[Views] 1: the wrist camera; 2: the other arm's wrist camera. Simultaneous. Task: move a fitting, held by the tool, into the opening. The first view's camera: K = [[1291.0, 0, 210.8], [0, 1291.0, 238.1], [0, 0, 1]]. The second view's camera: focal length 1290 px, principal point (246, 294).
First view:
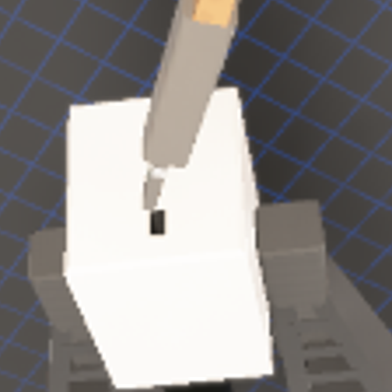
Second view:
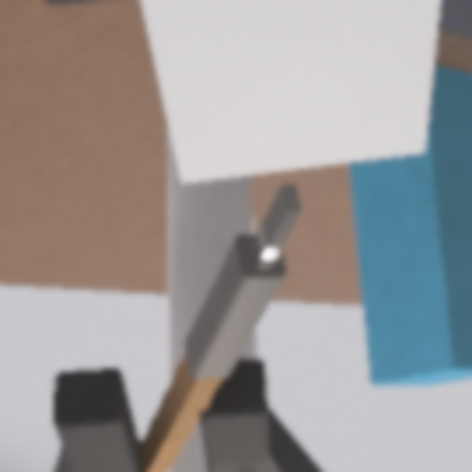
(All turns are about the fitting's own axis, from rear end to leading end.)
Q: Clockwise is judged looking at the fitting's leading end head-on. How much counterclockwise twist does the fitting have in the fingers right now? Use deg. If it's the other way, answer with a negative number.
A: +8
